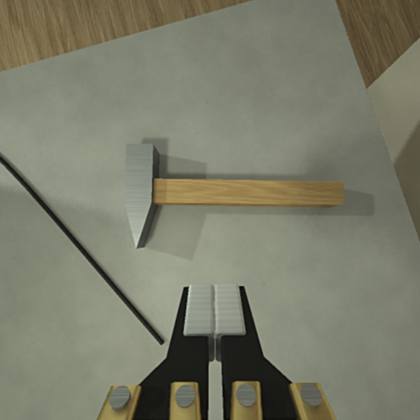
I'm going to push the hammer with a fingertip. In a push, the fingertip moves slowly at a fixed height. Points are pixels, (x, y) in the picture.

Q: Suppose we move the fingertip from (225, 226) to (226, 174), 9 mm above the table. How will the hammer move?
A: It slides, and turns counterclockwise by about 25° (seen from above).
